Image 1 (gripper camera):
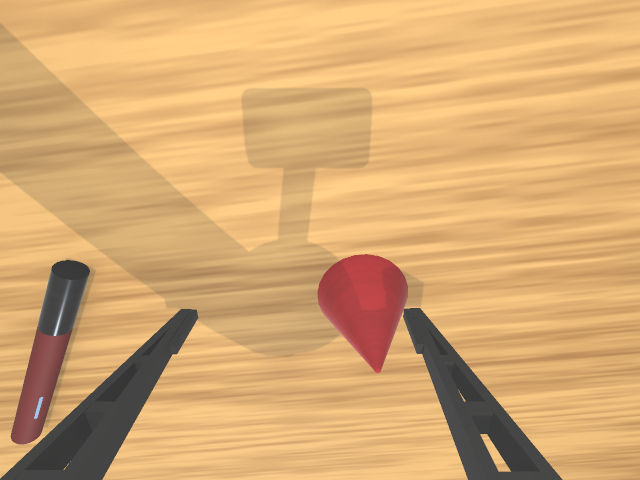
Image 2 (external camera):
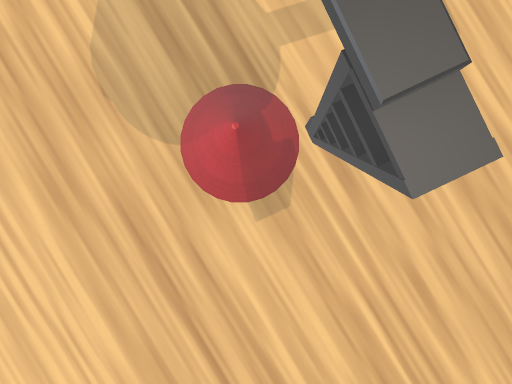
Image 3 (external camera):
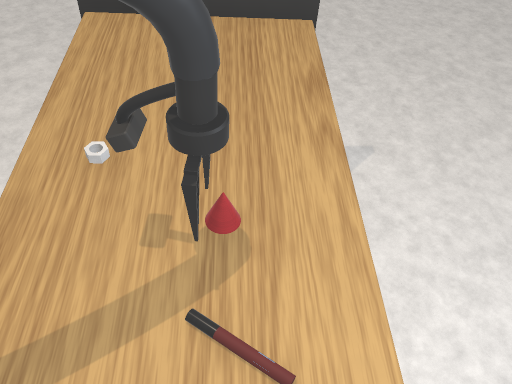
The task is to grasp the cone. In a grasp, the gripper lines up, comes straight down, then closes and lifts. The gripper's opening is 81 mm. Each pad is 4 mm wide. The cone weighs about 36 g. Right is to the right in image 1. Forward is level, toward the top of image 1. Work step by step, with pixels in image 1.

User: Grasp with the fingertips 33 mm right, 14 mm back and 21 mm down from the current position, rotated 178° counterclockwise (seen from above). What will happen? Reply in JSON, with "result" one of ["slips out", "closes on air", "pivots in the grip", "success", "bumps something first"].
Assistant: Open fingertips: [288, 308] and [460, 313]
Their height above the table: 29 mm
Way in: clear.
The fingers overlap it by 13 mm from their tips.
They meet a corner or a slope.
That's too steep for friction to hold.
Answer: {"result": "slips out"}
